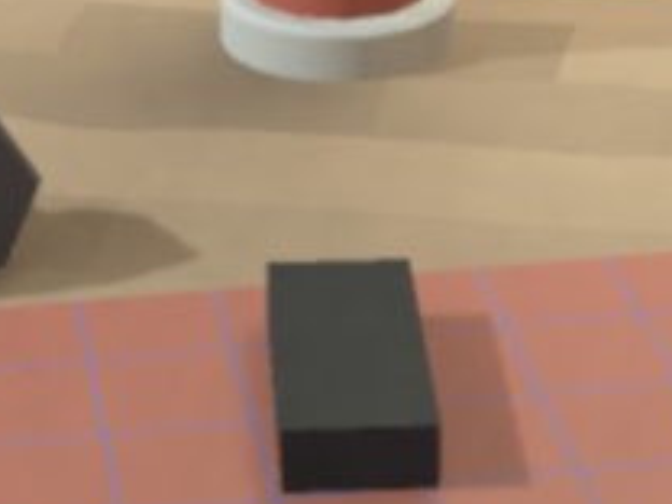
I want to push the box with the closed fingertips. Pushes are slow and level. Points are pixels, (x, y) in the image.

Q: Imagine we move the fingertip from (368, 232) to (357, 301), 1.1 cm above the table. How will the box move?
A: It slides along with almost no turn.
